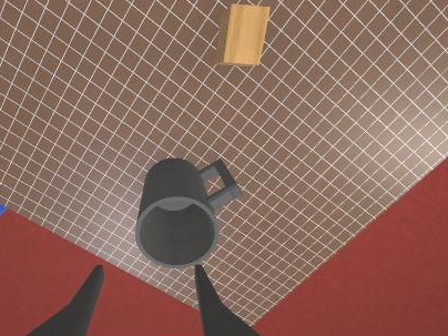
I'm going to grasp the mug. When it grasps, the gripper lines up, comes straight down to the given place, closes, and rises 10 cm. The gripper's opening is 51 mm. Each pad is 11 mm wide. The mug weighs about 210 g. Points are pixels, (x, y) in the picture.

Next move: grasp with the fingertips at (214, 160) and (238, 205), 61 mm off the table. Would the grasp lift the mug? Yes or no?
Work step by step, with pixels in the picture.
Way in: clear.
The fingers overlap it by 30 mm from their tips.
Width at the pads: 11 mm
Once gripped, the pads press on it head-on.
Weight: about 210 g
Center of mass: (180, 200), 48 mm horizontally from the middle of where it's gripped
The pads can hold that.
Answer: Yes
